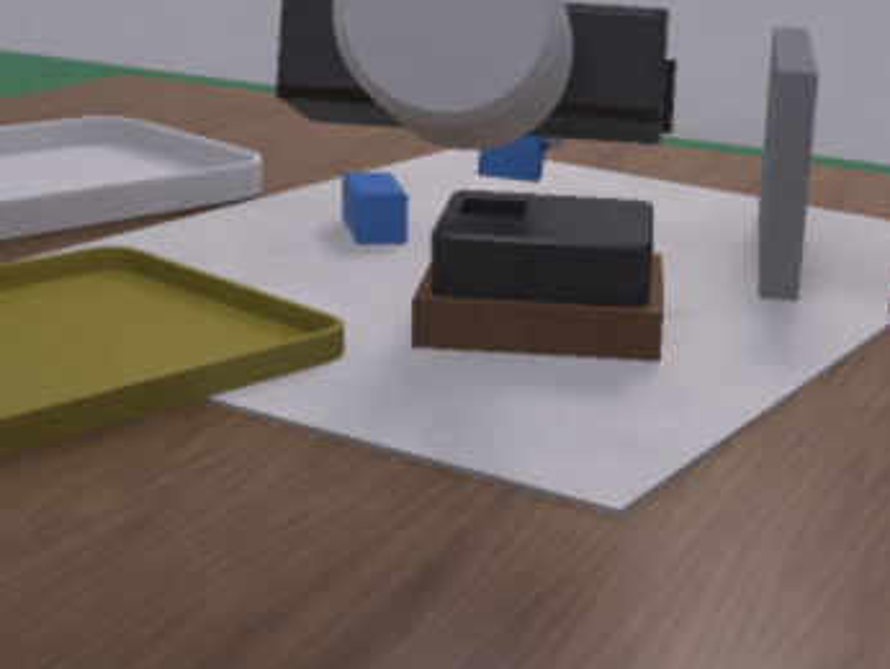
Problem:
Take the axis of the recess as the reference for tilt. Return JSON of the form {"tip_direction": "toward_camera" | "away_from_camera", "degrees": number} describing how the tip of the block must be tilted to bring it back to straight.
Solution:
{"tip_direction": "away_from_camera", "degrees": 5}
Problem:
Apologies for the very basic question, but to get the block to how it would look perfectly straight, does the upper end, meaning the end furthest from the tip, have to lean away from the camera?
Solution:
No
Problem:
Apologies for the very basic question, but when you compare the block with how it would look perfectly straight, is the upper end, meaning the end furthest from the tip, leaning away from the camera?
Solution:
Yes
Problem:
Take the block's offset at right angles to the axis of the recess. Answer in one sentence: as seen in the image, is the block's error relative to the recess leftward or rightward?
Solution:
Its error is rightward.
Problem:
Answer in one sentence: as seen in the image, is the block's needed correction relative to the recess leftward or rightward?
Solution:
Its needed correction is leftward.
